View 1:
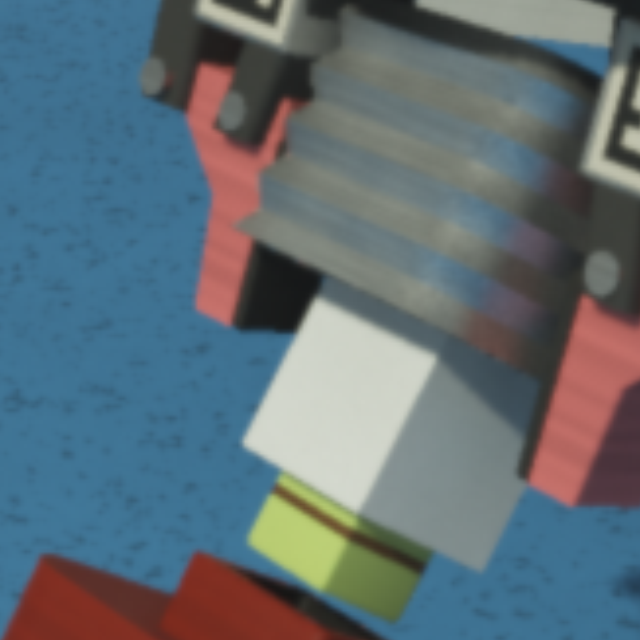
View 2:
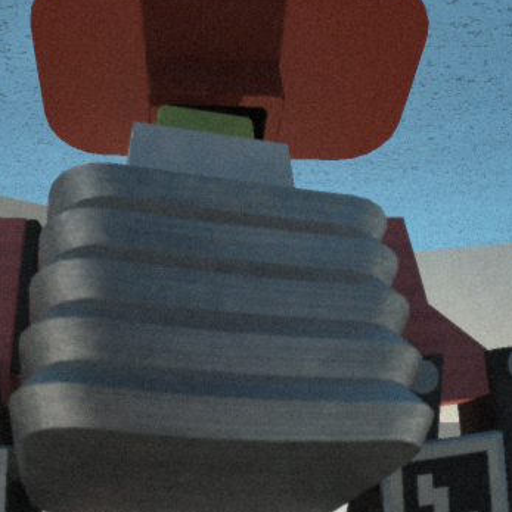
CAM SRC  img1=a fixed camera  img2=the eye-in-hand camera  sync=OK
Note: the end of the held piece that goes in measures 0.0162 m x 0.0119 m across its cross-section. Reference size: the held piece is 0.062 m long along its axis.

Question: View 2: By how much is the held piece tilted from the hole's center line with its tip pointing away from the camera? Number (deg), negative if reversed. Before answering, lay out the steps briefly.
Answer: Tip at (199, 135)
50 mm back along its center line: (202, 404)
If it were straight, that would be at (201, 410)
The difference has a component of 5.5 px towards the camera
At about 2.69 px/mm, that's 5.5 / 2.69 = 2.0 mm
Its back end leans asin(2.0 / 50) = 2° that way, so its tip points away from the camera
Final answer: 2
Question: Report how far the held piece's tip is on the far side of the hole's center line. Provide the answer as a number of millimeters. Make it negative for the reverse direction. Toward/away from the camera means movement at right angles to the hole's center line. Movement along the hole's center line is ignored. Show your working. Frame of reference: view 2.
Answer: View 2: tip at (199, 135), hole at (214, 134)
View 1: tip at (320, 583), hole at (315, 609)
Let g be the gap along the axis, d the offset away from view 2's camera, and s the offset to the right in view 2
s ≈ -2.6 mm
In view 2 it looks 0.2 mm out along the axis: 0.7 g + 0.72 d + 0.01 s = 0.2
In view 1 it looks 2.8 mm out along the axis: 0.99 g - 0.09 d - 0.07 s = 2.8
Solving: g = 2.5 mm, d = -2.1 mm
Final answer: -2.1
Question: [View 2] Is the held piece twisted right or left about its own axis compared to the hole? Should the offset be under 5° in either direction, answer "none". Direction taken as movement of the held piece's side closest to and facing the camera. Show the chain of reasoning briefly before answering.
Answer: Across its tip, its midline runs from (156, 129) to (242, 141)
Matched to the hole, that would run from (155, 134) to (243, 136)
So it's rolled about 9° right
Final answer: Right
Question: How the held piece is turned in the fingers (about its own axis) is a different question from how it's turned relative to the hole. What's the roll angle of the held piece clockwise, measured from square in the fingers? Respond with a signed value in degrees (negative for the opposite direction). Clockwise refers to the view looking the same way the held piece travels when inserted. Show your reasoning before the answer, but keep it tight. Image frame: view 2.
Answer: Across its tip, its midline runs from (156, 129) to (242, 141)
Square in the fingers, that would run from (155, 135) to (243, 135)
So it's rolled about 11° clockwise
Final answer: 11
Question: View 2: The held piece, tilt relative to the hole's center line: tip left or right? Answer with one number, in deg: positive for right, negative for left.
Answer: 0
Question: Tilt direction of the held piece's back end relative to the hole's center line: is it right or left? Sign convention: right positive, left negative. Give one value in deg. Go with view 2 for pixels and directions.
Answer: 0
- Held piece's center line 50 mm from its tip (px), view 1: (524, 182)
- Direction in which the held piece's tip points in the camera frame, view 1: [-0.45, 0.89, 0.00]
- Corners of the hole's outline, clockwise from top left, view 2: (165, 105), (266, 108), (258, 160), (165, 158)
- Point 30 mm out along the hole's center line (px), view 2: (218, 274)
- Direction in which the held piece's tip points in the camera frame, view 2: [0.00, -0.66, 0.75]
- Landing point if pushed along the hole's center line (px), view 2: (199, 125)
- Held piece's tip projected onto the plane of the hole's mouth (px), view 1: (311, 603)
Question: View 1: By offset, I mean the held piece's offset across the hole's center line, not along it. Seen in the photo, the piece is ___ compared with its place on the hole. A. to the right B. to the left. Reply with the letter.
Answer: B
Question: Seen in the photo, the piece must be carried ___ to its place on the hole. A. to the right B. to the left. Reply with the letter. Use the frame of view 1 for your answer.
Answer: A
